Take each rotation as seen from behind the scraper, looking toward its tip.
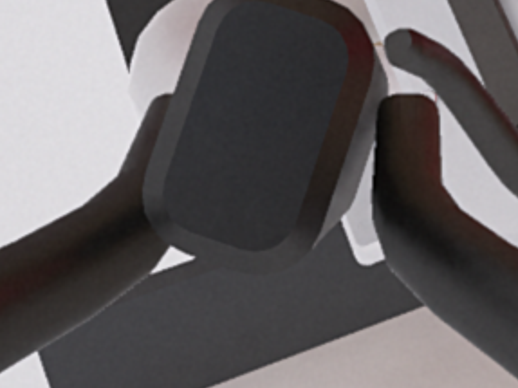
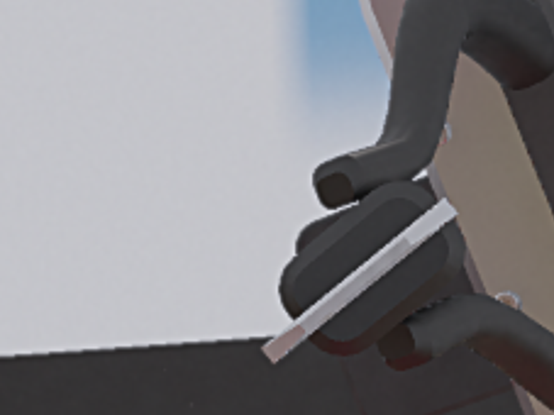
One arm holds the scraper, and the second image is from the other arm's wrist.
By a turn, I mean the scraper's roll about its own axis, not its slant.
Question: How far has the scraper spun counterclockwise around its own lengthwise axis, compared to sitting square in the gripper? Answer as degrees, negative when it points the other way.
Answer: -18
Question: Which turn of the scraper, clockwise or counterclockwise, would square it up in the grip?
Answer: Counterclockwise
